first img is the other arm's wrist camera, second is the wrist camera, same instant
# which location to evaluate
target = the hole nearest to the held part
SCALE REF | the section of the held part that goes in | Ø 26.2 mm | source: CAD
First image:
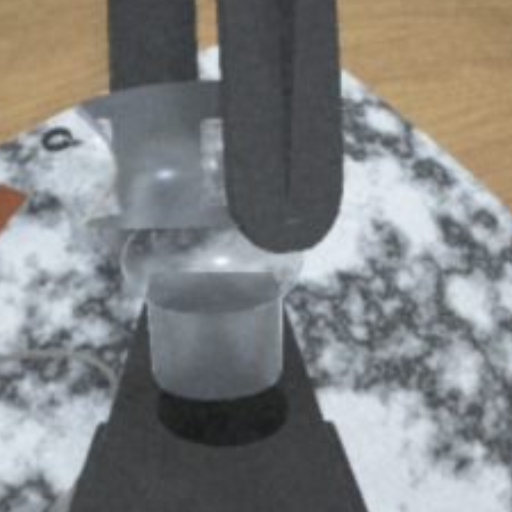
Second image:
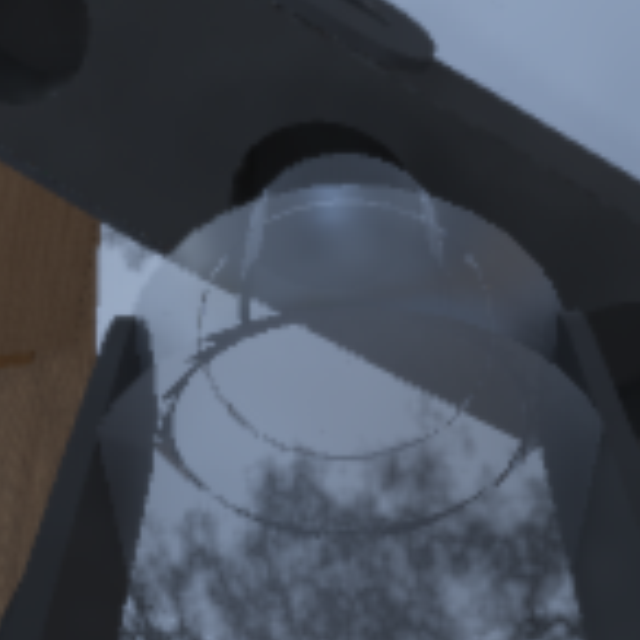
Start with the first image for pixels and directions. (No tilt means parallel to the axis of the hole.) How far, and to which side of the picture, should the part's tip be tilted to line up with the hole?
3° to the left

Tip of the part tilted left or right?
Right

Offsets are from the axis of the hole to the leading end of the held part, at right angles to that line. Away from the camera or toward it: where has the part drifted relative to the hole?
Away from it

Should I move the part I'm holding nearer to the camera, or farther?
I should move it nearer.

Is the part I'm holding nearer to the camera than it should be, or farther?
It's farther than it should be.

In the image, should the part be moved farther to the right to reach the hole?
Yes

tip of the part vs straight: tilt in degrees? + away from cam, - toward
-8°

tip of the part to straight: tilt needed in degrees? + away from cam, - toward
+8°

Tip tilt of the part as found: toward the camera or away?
As found, the tip is tilted 8° toward the camera.
